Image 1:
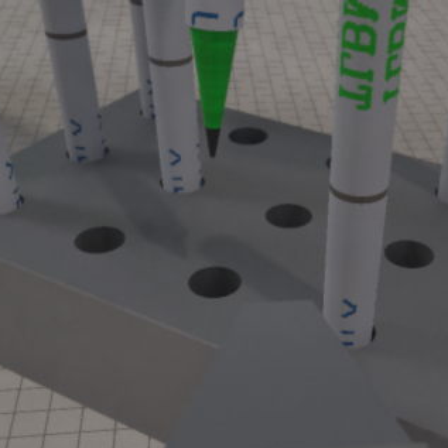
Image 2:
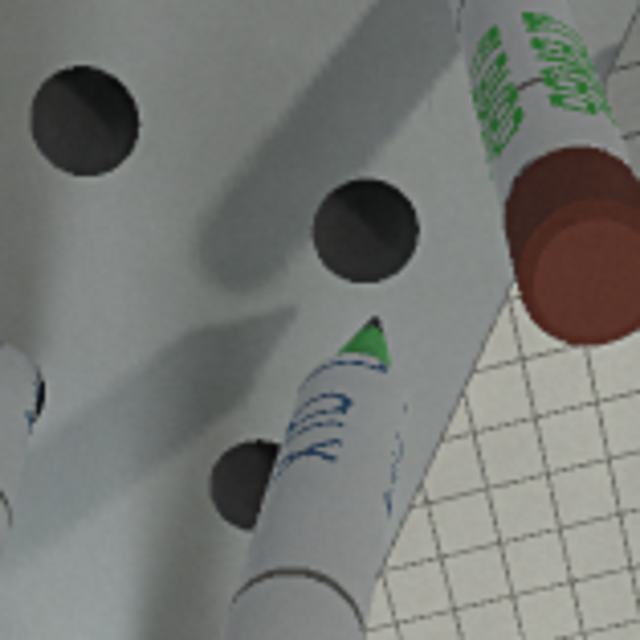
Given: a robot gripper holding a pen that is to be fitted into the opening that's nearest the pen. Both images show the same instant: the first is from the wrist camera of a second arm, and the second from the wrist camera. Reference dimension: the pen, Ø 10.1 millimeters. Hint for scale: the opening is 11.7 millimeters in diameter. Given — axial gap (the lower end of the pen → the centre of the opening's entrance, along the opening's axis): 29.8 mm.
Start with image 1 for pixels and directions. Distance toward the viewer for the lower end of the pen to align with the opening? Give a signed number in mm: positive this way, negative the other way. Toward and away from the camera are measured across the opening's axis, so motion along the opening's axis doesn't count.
-0.3
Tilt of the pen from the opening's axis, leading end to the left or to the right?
Left
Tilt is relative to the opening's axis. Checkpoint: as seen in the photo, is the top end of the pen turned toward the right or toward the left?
right
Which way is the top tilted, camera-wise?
Away from the camera.
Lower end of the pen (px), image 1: (212, 156)
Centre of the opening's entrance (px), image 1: (214, 281)
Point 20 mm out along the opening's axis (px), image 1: (209, 201)
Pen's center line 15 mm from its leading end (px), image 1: (213, 76)
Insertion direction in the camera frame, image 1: [-0.03, 0.76, 0.65]
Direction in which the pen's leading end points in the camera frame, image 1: [-0.08, 0.82, 0.56]
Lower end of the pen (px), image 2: (375, 321)
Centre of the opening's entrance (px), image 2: (365, 231)
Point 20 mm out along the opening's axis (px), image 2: (371, 297)
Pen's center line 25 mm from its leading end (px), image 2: (351, 412)
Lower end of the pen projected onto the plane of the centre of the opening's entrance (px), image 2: (366, 221)
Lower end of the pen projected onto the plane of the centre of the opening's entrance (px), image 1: (220, 282)
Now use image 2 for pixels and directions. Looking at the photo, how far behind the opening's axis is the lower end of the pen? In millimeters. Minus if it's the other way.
-1.1
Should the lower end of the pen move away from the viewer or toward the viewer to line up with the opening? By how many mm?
1.1 mm away
